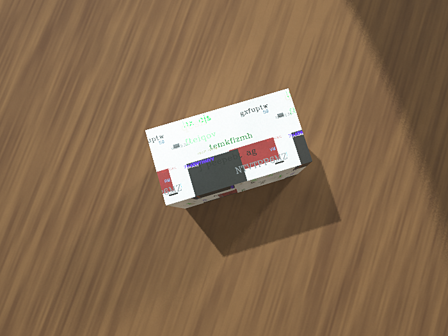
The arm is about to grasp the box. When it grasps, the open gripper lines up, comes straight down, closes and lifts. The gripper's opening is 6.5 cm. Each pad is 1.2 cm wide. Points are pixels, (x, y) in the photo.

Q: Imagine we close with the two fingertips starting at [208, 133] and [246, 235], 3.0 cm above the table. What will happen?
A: A finger hits the box on the way in.
